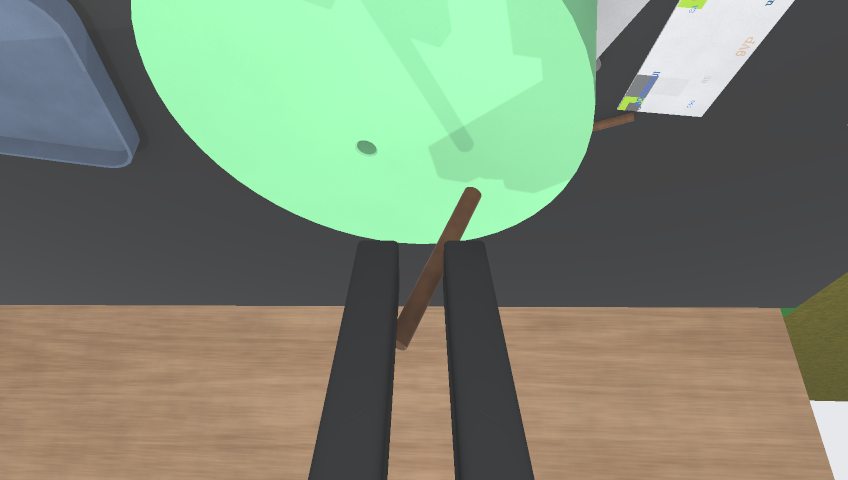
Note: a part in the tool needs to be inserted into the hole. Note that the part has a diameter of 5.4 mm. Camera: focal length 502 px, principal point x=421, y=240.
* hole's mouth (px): x=366, y=148
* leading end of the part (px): x=473, y=192
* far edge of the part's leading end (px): x=471, y=197
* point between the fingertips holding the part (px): x=421, y=265
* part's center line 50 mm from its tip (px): x=399, y=338
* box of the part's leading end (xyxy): [464, 186, 481, 198]
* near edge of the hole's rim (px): x=366, y=142
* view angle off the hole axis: 50.0°
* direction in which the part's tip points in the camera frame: [0.42, -0.77, 0.48]
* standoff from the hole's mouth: 7.9 mm
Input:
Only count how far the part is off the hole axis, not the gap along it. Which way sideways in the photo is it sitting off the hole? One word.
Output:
right
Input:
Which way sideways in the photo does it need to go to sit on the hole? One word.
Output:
left
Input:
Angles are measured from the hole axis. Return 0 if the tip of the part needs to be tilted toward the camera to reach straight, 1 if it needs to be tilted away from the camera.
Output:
1
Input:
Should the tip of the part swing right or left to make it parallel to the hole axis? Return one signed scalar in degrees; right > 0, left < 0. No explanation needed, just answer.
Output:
-12.9
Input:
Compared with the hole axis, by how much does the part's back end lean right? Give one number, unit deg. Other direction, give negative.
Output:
-12.9
